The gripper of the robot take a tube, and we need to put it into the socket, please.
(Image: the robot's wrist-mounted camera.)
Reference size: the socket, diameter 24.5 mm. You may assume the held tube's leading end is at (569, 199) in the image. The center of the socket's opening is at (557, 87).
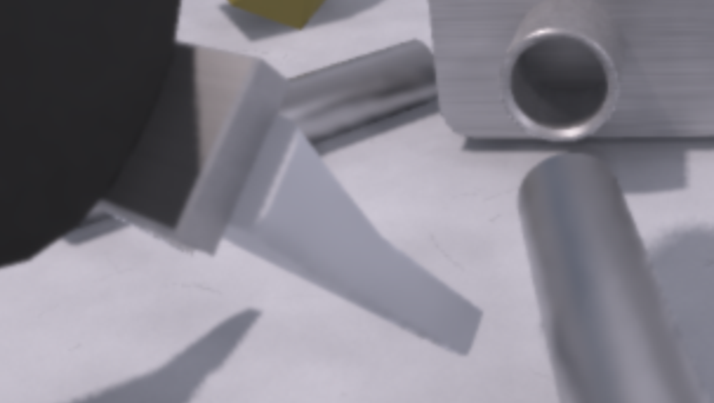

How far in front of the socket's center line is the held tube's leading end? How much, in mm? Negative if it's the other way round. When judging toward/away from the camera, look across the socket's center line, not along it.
-1.0
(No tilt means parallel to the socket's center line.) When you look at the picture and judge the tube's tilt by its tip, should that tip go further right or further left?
The tip should go further right.
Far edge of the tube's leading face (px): (557, 244)
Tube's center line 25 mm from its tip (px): (588, 264)
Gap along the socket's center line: 51.9 mm
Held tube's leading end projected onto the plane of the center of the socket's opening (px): (591, 99)
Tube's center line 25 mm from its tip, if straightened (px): (554, 265)
